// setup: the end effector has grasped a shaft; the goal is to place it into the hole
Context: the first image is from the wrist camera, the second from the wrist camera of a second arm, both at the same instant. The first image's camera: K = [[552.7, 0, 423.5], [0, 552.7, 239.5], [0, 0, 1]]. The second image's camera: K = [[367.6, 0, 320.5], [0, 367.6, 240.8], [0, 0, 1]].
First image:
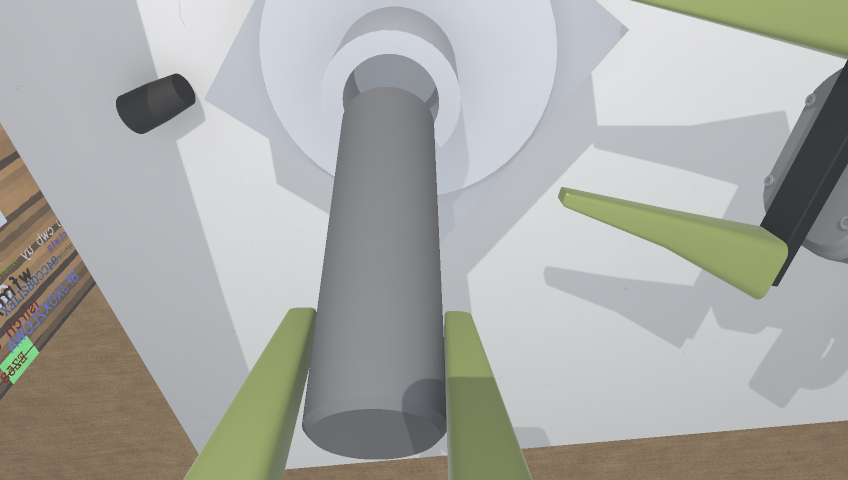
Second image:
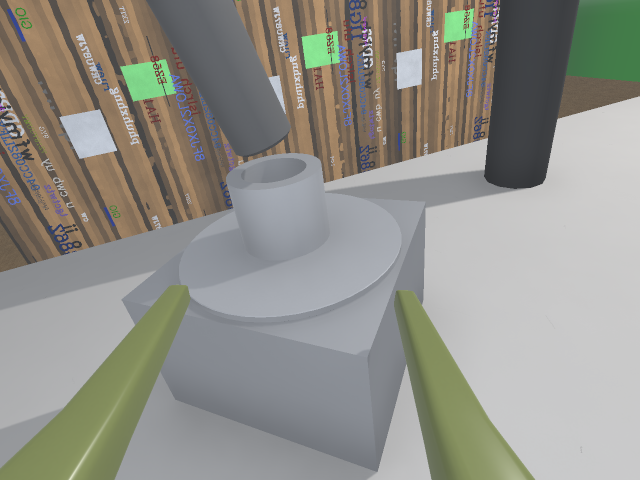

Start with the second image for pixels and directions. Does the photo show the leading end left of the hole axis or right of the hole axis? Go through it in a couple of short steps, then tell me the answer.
Leading end at [264, 142], hole at [273, 169]
Gap along the axis ≈ 13.1 mm
Pushed straight in, it lands at [270, 170]
Its miss has a component of 3.5 px left
Scale that way ≈ 2.2 px/mm
Offset = 3.5 / 2.2 = 1.6 mm
=> Left
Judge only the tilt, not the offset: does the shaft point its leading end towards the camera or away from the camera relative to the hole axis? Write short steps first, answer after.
If it were straight, the shaft would be seen about 75° from end-on
It's seen about 74° from end-on
Its back end leans 75 - 74 = 1° towards the camera, so its leading end points away from the camera
=> Away
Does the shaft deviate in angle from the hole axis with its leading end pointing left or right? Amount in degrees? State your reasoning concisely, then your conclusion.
Leading end at [264, 142]
50 mm back along its center line: [199, 18]
If it were straight, that would be at [235, 7]
The difference has a component of 37.6 px left
At about 2.78 px/mm, that's 37.6 / 2.78 = 13.5 mm
Its back end leans asin(13.5 / 50) = 16° that way, so its leading end points right
=> 16° right
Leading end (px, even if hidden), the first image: [388, 123]
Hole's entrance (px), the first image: [390, 102]
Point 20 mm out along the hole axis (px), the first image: [386, 127]
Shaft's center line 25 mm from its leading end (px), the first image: [385, 181]
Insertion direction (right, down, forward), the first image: [0.01, -0.55, 0.84]
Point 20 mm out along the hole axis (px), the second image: [264, 125]
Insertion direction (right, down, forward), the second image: [0.13, 0.84, 0.52]
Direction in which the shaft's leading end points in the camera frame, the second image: [0.38, 0.74, 0.56]
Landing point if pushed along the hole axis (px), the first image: [390, 107]
